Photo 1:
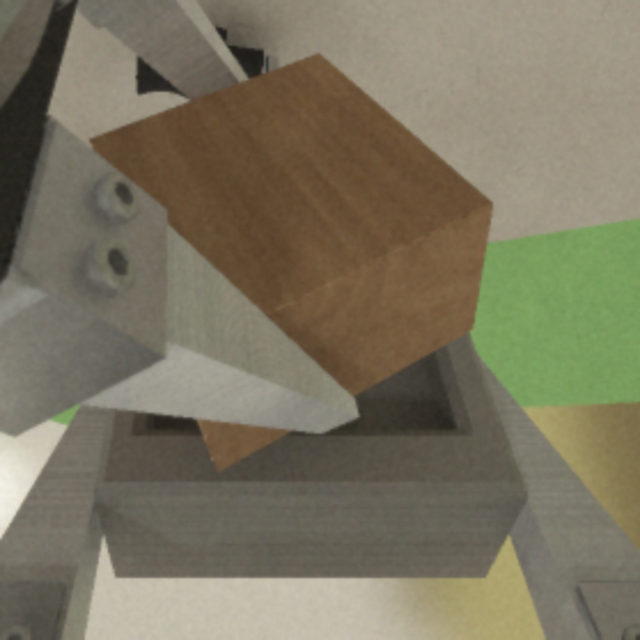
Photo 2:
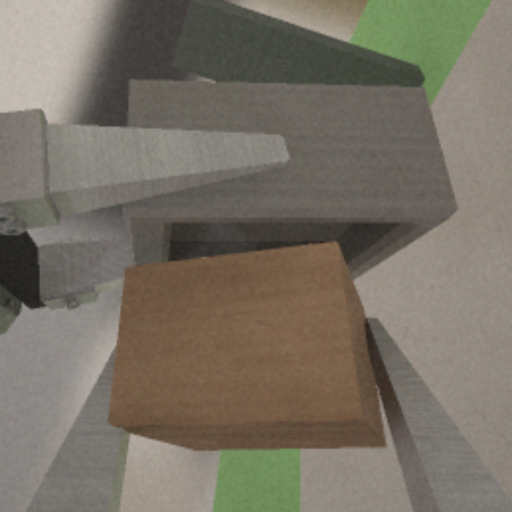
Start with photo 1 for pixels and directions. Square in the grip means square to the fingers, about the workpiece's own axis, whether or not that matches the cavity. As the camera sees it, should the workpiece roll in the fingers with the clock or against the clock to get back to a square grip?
with the clock
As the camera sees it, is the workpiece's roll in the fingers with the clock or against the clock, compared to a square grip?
against the clock
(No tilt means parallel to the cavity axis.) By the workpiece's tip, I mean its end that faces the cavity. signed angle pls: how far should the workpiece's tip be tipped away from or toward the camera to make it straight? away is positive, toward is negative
-4°
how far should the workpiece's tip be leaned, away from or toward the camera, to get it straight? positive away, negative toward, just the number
-4°
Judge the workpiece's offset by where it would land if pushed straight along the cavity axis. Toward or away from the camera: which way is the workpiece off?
Toward the camera
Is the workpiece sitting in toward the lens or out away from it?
in
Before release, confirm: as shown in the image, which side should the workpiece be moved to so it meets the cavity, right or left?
Right
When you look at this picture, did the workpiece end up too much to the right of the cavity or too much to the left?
left
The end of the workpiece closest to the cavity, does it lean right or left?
It leans right.
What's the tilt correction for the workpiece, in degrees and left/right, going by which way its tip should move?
7° left
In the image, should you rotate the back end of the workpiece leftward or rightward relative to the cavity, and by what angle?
Rightward, 7°
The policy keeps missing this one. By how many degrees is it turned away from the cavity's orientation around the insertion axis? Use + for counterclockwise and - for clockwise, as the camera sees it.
25°
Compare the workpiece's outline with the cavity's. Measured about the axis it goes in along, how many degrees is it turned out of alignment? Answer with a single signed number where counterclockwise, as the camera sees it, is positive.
+25 degrees
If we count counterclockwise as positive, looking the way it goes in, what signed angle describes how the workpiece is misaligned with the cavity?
25°
